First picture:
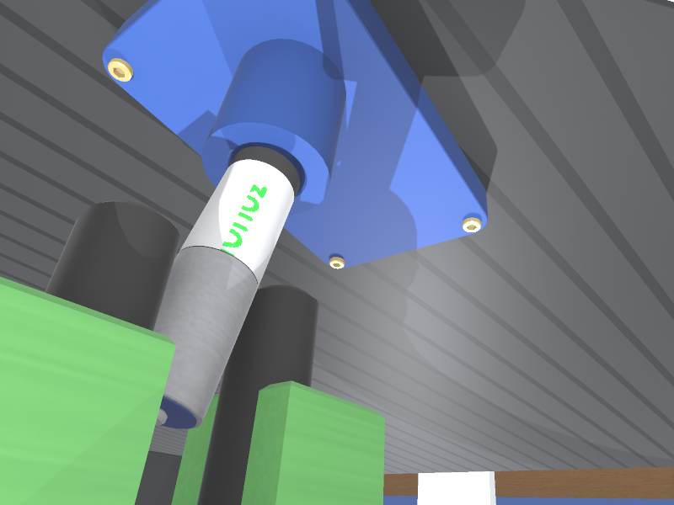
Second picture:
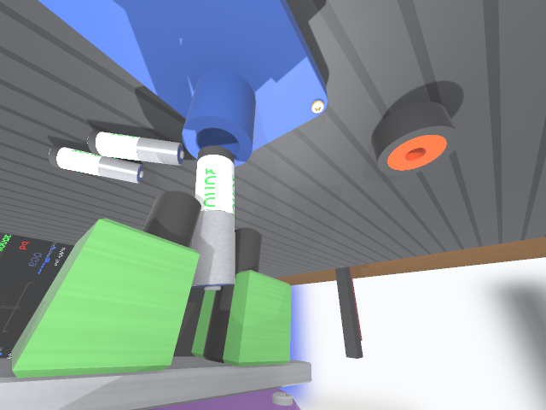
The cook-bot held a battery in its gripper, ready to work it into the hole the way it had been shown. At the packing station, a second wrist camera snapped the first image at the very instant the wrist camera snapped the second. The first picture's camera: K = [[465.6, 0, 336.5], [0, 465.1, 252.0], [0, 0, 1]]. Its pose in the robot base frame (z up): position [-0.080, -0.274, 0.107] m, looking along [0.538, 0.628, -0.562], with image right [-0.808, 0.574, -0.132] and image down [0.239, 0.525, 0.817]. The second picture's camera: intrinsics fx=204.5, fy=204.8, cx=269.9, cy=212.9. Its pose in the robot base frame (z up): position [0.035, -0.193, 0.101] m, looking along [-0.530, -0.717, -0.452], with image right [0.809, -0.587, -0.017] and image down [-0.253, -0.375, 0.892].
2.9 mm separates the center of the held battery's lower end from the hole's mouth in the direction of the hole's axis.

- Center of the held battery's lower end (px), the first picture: (266, 174)
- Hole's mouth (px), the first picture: (266, 173)
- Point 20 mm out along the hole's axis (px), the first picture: (243, 250)
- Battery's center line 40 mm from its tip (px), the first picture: (182, 344)
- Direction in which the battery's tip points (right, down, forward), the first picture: [0.22, -0.74, 0.63]
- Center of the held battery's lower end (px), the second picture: (216, 156)
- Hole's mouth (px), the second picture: (218, 145)
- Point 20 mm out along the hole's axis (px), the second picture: (210, 187)
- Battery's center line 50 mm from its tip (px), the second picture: (212, 286)
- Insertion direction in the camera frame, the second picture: [0.02, -0.89, 0.45]
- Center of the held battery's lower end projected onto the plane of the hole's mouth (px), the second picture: (217, 151)
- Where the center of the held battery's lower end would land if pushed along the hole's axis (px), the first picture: (269, 164)
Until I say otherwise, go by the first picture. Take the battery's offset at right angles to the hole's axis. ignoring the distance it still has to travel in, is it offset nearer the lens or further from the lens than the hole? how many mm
nearer the lens, 3.2 mm
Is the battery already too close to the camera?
Yes
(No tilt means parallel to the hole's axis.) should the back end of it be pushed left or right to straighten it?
right
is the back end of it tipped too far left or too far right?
left
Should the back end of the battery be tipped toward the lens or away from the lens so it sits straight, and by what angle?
Away from the lens, 4°
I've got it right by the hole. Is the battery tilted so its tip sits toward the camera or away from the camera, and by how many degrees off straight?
Tip away from the camera, 4°
